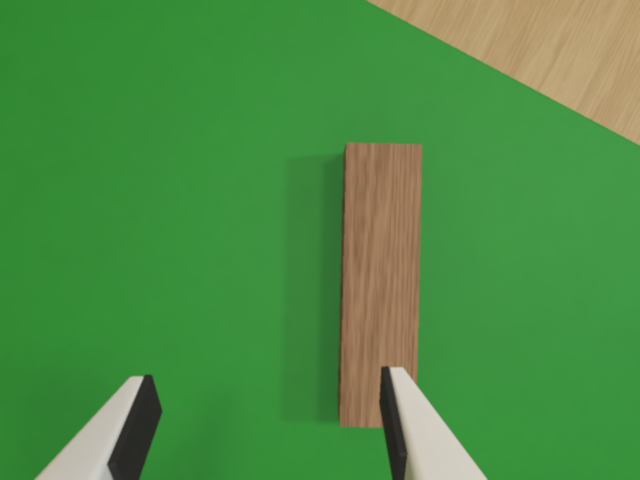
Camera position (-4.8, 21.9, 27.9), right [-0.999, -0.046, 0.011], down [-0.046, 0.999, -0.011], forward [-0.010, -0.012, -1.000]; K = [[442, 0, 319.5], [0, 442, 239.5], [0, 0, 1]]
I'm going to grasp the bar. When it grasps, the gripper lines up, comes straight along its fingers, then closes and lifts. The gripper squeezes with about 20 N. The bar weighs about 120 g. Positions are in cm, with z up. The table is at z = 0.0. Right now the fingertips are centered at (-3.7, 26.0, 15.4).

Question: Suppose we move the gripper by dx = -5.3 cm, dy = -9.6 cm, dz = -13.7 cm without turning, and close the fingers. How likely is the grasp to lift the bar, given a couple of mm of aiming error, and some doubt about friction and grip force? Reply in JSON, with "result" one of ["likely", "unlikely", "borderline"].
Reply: {"result": "likely"}
